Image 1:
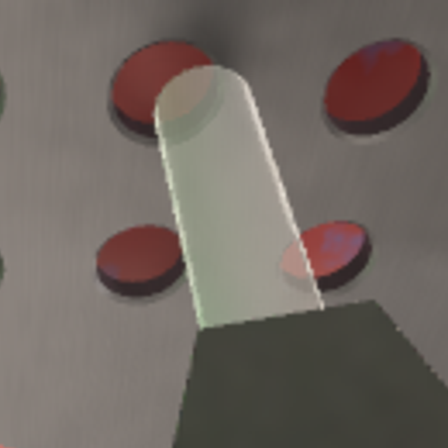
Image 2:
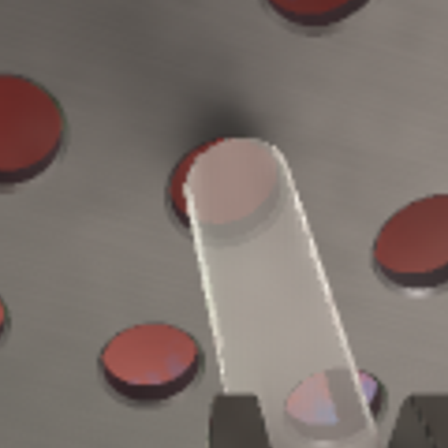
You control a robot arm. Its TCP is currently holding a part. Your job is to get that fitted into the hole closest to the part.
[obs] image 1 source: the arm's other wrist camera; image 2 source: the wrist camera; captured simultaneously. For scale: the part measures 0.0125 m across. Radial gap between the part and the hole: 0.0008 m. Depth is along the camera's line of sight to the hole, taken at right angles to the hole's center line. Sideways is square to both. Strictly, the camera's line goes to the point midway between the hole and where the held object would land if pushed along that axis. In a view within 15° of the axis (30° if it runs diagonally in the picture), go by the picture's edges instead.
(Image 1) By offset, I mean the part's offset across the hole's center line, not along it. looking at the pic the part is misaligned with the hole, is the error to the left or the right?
to the right
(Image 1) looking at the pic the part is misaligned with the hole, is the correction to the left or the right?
to the left
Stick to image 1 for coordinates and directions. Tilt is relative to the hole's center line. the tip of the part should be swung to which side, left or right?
left
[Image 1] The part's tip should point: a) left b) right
a
